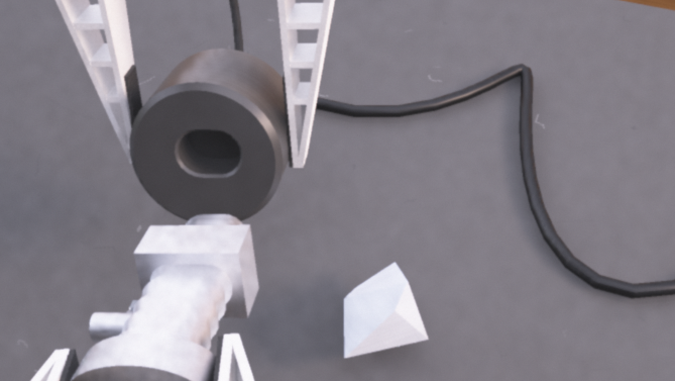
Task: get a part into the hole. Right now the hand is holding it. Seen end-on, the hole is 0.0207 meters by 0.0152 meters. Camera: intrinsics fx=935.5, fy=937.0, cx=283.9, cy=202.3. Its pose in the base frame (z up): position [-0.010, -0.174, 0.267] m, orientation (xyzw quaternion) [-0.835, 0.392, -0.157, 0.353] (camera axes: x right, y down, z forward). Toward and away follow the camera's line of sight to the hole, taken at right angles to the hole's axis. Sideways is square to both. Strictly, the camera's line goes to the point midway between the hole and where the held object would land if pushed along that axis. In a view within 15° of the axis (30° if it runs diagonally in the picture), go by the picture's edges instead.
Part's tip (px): [216, 233]
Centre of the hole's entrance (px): [208, 153]
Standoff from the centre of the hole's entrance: 45.2 mm
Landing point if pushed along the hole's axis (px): [250, 163]
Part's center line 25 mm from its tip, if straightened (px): [192, 282]
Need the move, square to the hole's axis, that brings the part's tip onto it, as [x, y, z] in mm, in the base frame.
[-6.4, 12.1, 1.6]
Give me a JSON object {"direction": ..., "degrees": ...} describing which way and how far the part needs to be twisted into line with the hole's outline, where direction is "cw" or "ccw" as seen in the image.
{"direction": "cw", "degrees": 3}
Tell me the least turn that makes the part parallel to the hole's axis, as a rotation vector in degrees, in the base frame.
[0, 0, 0]
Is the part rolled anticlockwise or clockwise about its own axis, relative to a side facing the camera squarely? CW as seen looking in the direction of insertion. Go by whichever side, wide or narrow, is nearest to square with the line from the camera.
Anticlockwise
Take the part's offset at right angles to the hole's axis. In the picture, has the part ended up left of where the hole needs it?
No
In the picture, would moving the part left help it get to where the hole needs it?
Yes
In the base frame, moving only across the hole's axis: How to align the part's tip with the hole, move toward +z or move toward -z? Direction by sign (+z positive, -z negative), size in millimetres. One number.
1.6
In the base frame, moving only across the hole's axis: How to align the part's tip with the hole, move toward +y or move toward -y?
+y
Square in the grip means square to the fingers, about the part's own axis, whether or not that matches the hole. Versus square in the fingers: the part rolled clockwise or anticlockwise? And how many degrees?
0°
